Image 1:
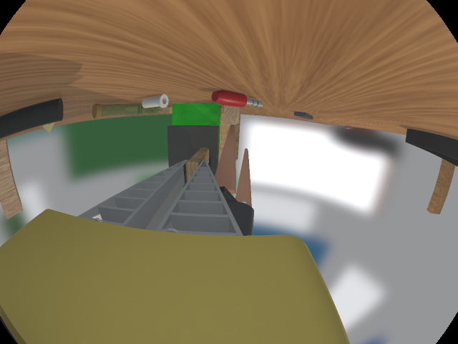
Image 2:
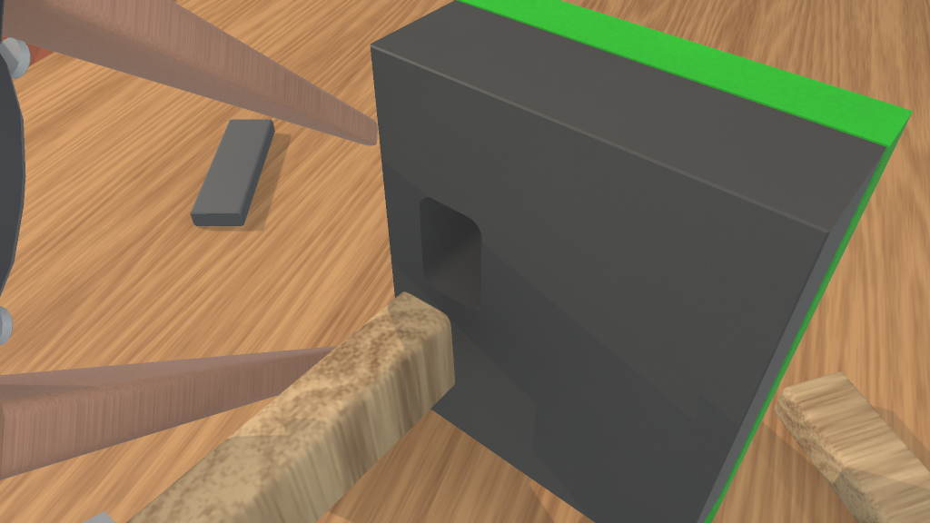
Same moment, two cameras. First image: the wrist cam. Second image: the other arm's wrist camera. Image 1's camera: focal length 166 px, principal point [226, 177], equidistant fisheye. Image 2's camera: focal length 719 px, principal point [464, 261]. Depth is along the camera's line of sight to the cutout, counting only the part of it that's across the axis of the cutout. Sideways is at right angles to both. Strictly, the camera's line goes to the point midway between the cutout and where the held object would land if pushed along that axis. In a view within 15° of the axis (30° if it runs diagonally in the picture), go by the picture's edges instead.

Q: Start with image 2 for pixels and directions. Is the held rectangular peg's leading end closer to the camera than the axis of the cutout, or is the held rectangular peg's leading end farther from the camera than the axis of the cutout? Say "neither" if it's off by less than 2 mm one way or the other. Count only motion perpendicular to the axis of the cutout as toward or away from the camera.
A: farther

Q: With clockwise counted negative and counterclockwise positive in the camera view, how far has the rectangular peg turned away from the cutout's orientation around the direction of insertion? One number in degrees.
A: +2°

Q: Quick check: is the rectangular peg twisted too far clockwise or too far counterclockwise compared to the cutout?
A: counterclockwise

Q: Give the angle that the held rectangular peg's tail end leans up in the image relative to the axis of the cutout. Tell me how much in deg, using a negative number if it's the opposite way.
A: 0

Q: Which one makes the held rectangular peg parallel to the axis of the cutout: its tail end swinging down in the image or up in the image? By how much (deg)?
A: 0°
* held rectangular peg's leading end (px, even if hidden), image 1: [204, 155]
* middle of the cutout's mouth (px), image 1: [205, 165]
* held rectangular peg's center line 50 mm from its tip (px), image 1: [198, 164]
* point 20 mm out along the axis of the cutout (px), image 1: [203, 169]
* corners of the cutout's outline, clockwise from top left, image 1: [201, 157], [211, 157], [210, 172], [201, 172]
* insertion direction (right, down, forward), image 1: [0.02, -0.35, 0.94]
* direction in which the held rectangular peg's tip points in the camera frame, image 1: [0.02, -0.34, 0.94]
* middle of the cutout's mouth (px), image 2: [450, 255]
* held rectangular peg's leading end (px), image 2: [430, 338]
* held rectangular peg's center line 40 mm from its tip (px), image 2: [275, 480]
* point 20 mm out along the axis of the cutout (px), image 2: [377, 315]
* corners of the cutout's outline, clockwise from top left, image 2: [418, 191], [482, 224], [480, 314], [423, 281]
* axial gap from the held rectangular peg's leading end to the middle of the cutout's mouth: 0.8 cm
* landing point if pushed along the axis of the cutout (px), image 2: [455, 315]
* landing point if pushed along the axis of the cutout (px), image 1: [205, 154]

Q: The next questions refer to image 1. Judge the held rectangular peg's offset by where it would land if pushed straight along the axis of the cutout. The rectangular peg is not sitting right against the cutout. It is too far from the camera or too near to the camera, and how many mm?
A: Too near to the camera, by 14 mm.

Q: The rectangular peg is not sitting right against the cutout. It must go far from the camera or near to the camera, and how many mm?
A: Far from the camera, by 14 mm.
